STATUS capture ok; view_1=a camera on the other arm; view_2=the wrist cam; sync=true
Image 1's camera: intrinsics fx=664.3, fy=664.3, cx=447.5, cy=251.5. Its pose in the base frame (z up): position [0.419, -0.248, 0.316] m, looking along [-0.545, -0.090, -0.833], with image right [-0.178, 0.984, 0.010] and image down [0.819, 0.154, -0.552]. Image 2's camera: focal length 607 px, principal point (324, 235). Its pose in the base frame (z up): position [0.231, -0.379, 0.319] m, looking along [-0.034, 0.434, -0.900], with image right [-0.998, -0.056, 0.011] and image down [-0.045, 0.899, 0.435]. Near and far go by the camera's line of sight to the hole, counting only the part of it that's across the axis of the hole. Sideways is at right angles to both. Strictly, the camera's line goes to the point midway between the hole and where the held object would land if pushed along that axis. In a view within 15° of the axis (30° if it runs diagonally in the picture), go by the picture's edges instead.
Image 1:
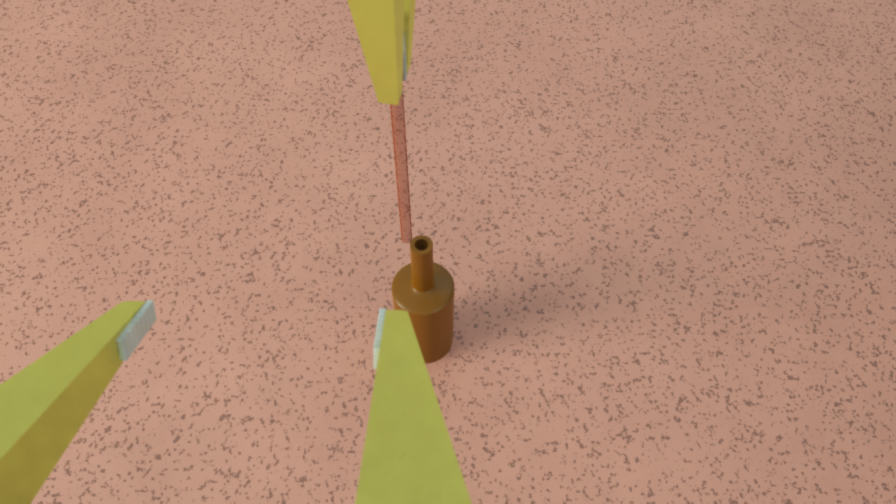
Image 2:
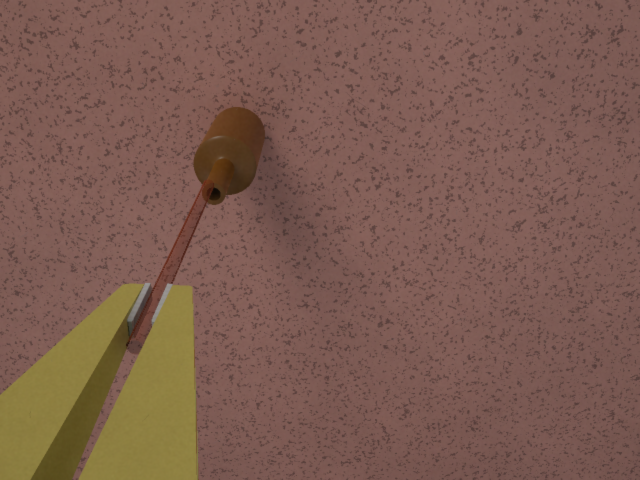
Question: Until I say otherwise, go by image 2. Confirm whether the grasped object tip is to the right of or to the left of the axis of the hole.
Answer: Left
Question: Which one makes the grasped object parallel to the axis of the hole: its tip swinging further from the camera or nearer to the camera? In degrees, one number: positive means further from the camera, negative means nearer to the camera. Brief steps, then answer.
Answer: If it were straight, the grasped object would be seen about 23° from end-on
It's seen about 23° from end-on
Its rear end leans 23 - 23 = 0°
Answer: 0
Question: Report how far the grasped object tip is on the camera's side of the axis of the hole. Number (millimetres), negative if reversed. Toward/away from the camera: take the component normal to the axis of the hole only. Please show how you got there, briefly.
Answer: Image 2: tip at (208, 184), hole at (213, 194)
Image 1: tip at (406, 238), hole at (421, 244)
Let g be the gap along the axis, d the offset away from image 2's camera, and s the offset to the right in image 2
s ≈ -3.2 mm
In image 2 it looks -2.8 mm out along the axis: 0.4 g + 0.91 d + 0.01 s = -2.8
In image 1 it looks 2.6 mm out along the axis: 0.56 g - 0.48 d + 0.67 s = 2.6
Solving: g = 4.3 mm, d = -4.9 mm
Answer: 4.9
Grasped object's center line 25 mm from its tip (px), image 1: (404, 201)
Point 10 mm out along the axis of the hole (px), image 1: (420, 230)
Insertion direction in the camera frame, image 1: [-0.01, 0.55, 0.83]
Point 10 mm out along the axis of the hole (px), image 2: (209, 203)
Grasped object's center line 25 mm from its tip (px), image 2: (197, 209)
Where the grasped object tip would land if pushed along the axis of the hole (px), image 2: (210, 180)
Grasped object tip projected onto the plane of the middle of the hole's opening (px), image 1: (407, 244)
